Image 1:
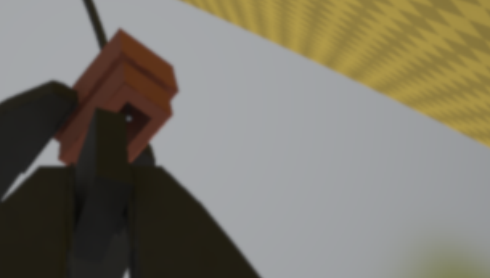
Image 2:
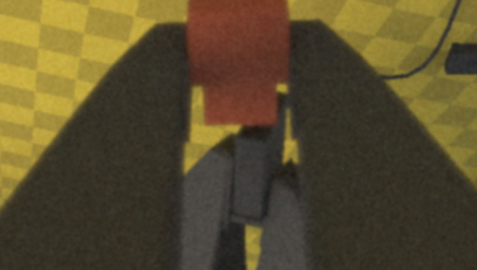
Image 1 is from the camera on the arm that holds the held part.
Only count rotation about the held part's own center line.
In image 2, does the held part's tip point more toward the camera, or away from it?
Toward
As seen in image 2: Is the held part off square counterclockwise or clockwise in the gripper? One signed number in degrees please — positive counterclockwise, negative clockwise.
17
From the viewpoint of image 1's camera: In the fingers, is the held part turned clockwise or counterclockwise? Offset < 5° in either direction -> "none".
Clockwise
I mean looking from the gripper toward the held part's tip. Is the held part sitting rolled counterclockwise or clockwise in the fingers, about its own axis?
Clockwise
